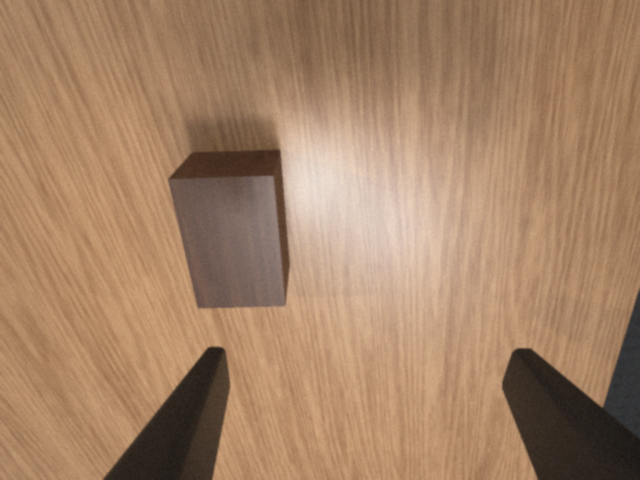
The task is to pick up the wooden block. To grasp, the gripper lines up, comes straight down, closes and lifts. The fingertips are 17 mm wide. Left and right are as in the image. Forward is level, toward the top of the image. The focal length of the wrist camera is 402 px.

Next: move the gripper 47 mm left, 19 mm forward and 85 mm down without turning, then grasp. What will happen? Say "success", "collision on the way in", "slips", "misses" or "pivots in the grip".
success

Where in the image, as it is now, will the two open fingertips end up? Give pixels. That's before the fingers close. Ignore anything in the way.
(152, 186) and (328, 187)

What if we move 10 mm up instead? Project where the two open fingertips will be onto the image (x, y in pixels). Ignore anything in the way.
(220, 398) and (523, 399)

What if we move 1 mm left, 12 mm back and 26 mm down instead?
(244, 333) and (466, 334)

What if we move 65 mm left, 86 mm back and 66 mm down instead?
(147, 387) and (294, 387)

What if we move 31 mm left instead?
(116, 367) and (395, 368)
